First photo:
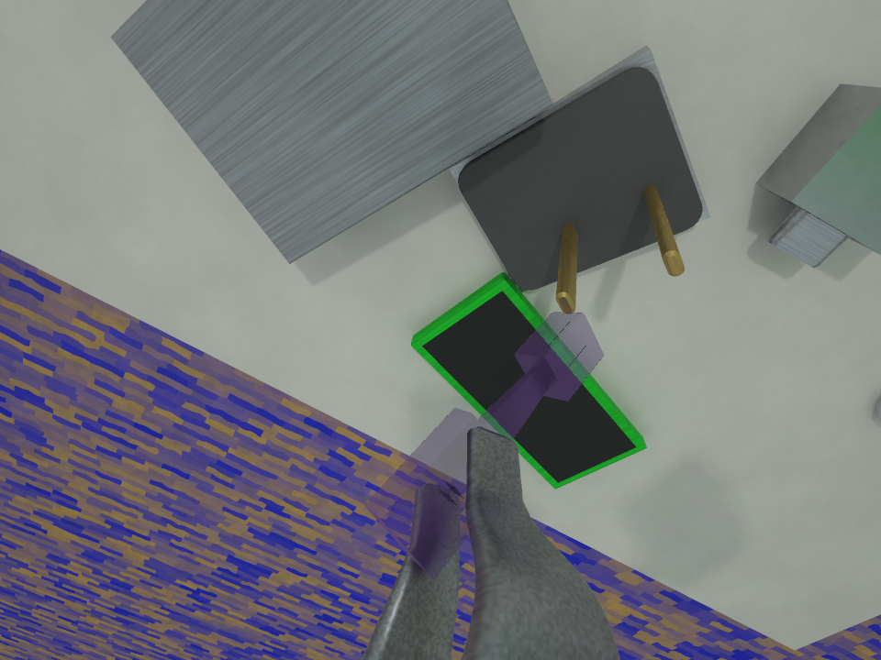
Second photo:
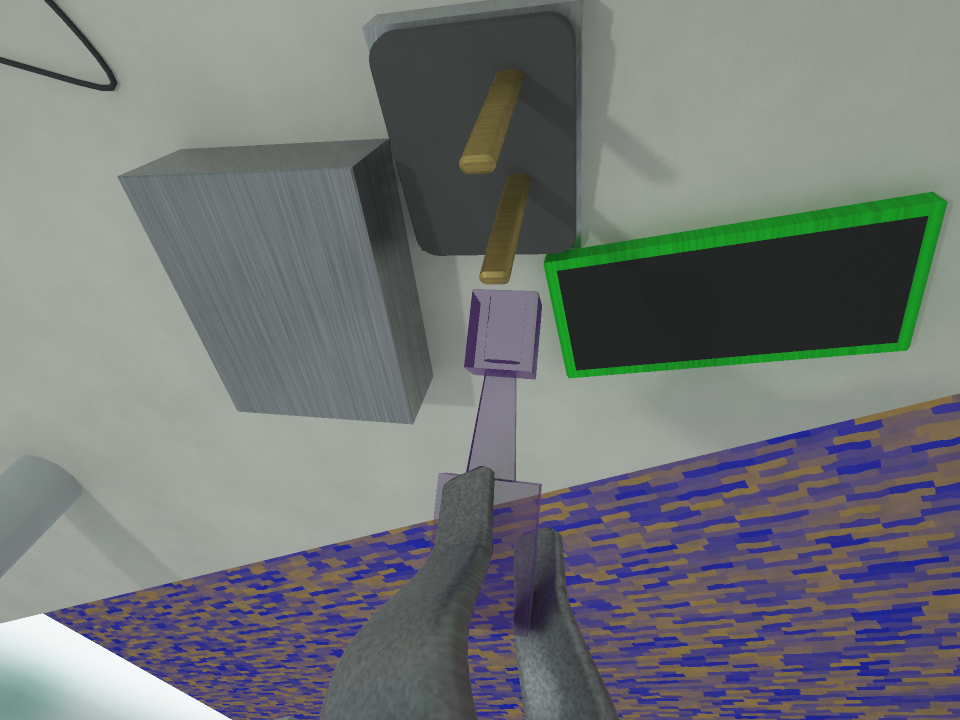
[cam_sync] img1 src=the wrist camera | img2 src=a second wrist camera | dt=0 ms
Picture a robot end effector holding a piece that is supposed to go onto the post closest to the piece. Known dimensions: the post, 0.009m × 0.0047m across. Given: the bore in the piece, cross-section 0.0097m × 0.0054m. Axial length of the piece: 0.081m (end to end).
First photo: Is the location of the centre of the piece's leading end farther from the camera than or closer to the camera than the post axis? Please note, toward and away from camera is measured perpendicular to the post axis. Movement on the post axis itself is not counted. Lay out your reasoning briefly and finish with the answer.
The first photo: leading end at (578, 333), post at (565, 305)
The second photo: leading end at (508, 297), post at (493, 280)
Let g be the gap along the axis, d the offset away from the first photo's camera, and s the offset to the right in the first photo
s ≈ 4.3 mm
In the first photo it looks 8.8 mm out along the axis: 0.53 g + 0.85 d - 0.02 s = 8.8
In the second photo it looks 4.8 mm across the axis (right is positive): 0.99 d + 0.14 s = 4.8
Solving: g = 10.0 mm, d = 4.2 mm
=> farther
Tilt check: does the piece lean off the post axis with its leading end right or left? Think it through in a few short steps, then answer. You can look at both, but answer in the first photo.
Leading end at (578, 333)
50 mm back along its center line: (479, 449)
If it were straight, that would be at (575, 458)
The difference has a component of 100.0 px left
At about 4.03 px/mm, that's 100.0 / 4.03 = 24.8 mm
Its tail end leans asin(24.8 / 50) = 30° that way, so its leading end points right
=> right
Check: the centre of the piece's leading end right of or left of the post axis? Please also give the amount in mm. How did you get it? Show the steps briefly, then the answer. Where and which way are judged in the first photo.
Leading end at (578, 333), post at (565, 305)
Gap along the axis ≈ 9.8 mm
Pushed straight on, it lands at (578, 316)
Its miss has a component of 13.5 px right
Scale that way ≈ 3.13 px/mm
Offset = 13.5 / 3.13 = 4.3 mm
=> 4.3 mm right
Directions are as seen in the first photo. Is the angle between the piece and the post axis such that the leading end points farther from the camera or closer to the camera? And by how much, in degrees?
13° closer
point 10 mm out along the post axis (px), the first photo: (564, 322)
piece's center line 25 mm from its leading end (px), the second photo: (499, 390)
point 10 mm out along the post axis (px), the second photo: (488, 303)
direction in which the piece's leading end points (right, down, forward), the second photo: [0.10, -0.98, 0.17]
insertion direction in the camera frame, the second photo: [0.17, -0.73, 0.66]
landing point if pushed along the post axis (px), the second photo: (512, 274)
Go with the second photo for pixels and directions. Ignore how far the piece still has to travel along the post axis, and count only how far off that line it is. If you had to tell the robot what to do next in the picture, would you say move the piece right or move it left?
I'd say move it left.
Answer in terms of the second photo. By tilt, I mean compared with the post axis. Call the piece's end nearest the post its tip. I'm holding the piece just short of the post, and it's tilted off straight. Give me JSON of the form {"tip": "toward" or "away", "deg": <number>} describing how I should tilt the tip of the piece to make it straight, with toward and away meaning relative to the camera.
{"tip": "away", "deg": 32}
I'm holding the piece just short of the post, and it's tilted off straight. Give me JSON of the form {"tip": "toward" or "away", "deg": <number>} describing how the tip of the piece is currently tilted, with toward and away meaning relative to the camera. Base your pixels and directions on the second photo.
{"tip": "toward", "deg": 32}
